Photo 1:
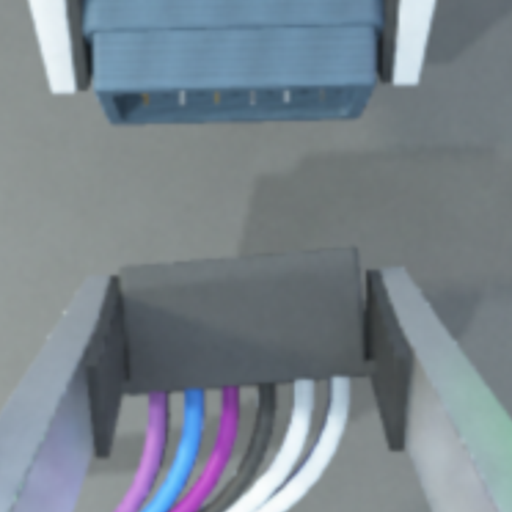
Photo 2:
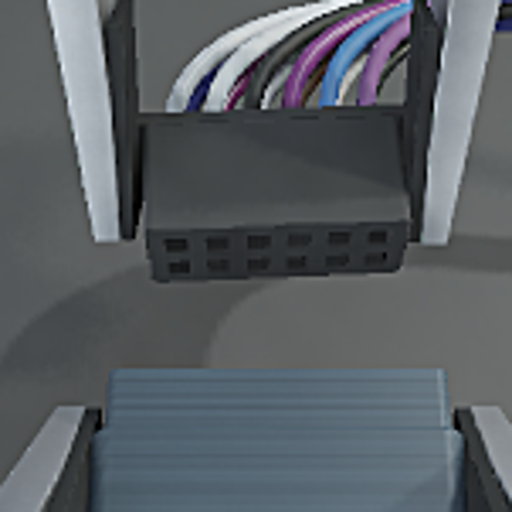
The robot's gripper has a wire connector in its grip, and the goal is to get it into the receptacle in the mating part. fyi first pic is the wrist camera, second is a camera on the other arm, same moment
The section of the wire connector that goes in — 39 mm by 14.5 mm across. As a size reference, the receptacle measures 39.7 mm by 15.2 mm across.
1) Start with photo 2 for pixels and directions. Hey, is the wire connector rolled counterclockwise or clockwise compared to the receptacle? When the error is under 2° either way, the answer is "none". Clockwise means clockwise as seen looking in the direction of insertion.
none
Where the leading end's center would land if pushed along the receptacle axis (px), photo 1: [234, 109]
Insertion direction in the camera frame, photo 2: [0.00, 0.91, -0.41]
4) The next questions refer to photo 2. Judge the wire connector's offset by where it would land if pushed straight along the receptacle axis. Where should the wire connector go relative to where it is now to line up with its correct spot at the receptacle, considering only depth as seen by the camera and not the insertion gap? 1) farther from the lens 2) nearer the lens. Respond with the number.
2
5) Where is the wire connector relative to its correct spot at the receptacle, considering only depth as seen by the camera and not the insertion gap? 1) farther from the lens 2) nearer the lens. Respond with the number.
1
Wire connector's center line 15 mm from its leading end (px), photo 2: [272, 170]
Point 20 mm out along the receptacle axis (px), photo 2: [277, 280]
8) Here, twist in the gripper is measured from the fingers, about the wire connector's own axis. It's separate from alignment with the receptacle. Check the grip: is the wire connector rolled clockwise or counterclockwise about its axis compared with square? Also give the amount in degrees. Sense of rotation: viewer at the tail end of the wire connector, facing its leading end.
0°
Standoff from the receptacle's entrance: 26.3 mm
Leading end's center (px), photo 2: [277, 252]
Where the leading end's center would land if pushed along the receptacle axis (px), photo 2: [277, 409]
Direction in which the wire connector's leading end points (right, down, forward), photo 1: [-0.08, -0.99, 0.09]
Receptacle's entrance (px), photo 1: [234, 105]
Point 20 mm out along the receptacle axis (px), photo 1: [237, 224]
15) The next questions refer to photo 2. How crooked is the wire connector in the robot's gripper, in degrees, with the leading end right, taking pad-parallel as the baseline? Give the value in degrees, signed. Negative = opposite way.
+3
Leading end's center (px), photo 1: [238, 263]
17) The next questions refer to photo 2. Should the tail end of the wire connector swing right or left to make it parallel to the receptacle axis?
Right
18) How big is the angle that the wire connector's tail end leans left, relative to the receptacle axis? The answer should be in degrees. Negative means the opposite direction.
+3
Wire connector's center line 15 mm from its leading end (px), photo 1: [245, 352]
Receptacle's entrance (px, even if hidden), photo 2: [277, 402]
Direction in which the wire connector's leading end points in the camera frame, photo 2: [0.06, 0.92, -0.38]
